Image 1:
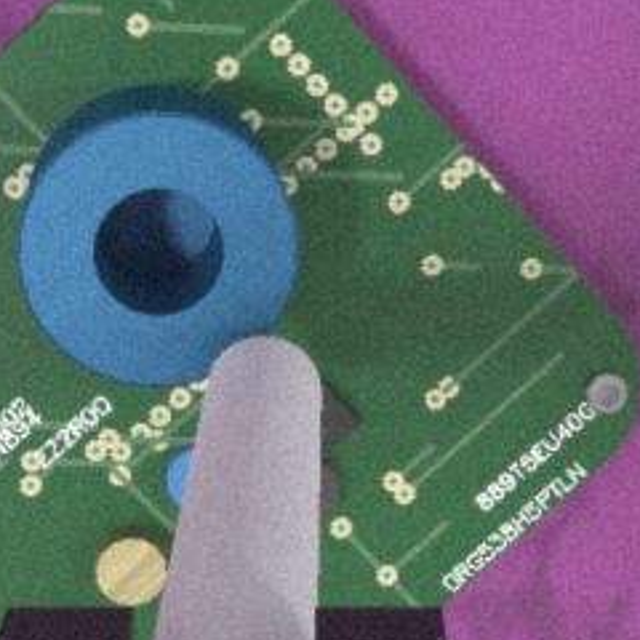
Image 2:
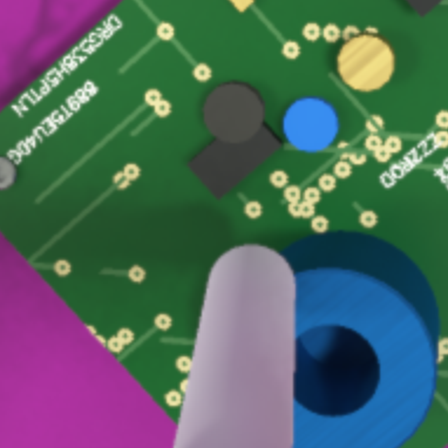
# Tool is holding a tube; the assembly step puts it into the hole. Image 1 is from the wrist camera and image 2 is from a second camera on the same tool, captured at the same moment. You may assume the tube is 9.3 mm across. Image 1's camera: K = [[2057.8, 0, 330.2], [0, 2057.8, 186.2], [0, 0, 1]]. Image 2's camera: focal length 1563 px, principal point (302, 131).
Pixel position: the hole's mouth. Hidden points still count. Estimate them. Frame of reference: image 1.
(158, 252)

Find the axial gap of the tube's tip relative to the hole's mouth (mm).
5

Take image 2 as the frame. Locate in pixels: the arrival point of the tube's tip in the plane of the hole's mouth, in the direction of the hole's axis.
(257, 274)

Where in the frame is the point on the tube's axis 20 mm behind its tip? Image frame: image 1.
(254, 471)

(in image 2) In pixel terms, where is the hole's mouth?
(331, 370)

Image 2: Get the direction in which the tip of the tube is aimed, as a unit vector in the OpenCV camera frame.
[0.00, -0.19, 0.98]

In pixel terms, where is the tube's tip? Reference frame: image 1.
(263, 391)

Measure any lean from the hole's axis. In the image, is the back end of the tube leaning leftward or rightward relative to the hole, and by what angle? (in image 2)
Rightward, 5°

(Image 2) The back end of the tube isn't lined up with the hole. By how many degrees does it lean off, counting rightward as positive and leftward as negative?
+5°

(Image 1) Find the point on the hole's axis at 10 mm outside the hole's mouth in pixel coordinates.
(161, 279)

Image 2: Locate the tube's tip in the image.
(251, 287)

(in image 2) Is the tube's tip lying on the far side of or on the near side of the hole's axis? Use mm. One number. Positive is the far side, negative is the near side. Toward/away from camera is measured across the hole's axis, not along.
-8

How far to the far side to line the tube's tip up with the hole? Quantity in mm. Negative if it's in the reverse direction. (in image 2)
8

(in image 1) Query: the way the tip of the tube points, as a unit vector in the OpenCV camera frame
[0.00, -0.19, 0.98]

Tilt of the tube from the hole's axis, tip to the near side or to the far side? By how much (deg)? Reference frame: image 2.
2° to the far side

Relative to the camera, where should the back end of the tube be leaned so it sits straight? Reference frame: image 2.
Away from the camera

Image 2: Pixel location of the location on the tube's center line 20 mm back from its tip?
(244, 347)

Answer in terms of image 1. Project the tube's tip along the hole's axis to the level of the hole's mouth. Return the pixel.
(259, 376)

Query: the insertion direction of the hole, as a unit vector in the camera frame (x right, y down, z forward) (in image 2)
[0.10, -0.19, 0.98]

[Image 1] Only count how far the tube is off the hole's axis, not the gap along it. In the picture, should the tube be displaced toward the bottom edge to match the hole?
No

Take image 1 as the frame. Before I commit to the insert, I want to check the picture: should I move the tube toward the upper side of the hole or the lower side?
Move it toward the upper side in the picture.
